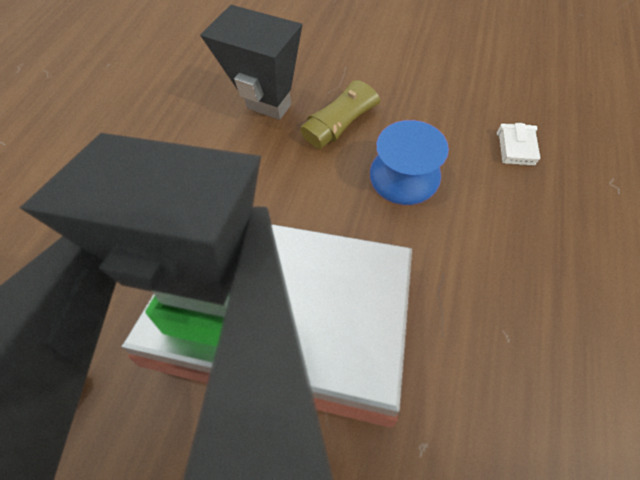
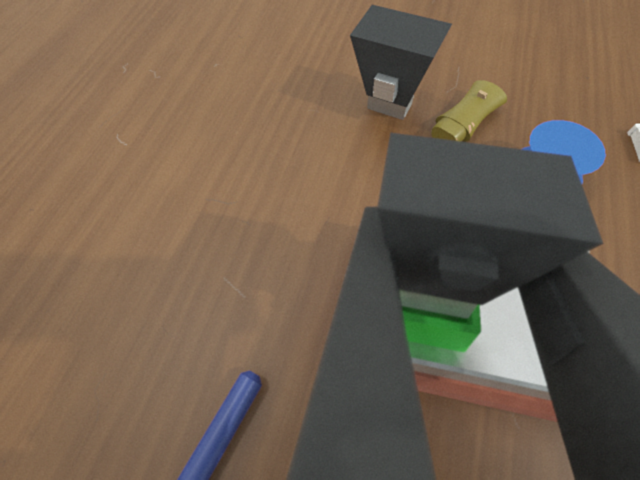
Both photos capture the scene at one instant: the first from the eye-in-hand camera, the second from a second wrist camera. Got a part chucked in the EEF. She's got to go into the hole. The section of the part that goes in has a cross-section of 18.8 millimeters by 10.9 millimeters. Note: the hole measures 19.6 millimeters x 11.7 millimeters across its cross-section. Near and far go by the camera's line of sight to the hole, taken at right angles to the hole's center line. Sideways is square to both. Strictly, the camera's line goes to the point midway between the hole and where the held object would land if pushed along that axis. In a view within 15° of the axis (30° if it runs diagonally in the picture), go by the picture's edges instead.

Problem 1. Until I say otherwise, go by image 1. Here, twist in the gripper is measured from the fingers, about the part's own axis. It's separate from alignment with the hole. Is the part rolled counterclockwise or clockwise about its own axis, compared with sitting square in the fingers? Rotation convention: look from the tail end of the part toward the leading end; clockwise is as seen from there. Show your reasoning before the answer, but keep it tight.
Across its leading end, its midline runs from (196, 311) to (213, 277)
Square in the fingers, that would run from (200, 311) to (209, 276)
So it's rolled about 13° clockwise
Answer: Clockwise
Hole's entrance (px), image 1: (205, 294)
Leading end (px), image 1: (205, 293)
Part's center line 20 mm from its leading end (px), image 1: (181, 245)
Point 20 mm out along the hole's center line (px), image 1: (181, 246)
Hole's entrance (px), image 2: (429, 294)
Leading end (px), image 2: (429, 293)
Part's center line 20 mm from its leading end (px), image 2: (451, 245)
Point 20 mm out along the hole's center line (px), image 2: (450, 246)
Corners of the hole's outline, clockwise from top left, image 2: (393, 269), (467, 282), (468, 321), (389, 306)
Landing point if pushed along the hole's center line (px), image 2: (429, 293)
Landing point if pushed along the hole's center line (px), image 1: (205, 293)
